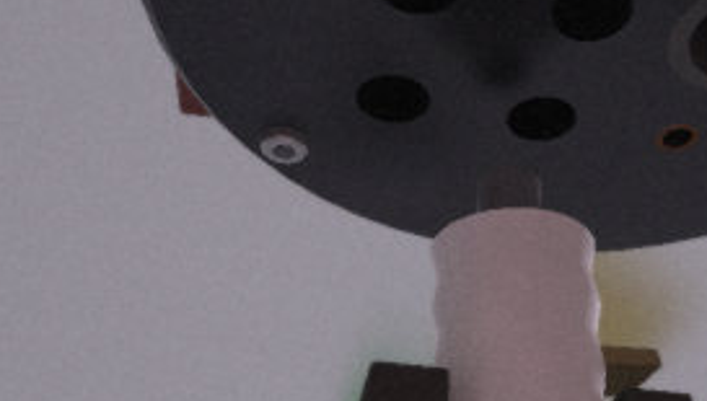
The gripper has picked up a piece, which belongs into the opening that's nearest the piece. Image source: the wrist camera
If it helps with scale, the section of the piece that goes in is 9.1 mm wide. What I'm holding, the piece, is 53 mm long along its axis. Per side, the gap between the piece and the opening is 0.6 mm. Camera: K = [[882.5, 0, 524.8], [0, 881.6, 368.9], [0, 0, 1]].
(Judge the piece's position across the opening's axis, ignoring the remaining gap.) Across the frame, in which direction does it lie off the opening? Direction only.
left

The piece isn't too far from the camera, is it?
Yes, it is.

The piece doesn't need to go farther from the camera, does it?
No, it doesn't.

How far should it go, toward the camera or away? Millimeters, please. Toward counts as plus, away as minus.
+1.0 mm
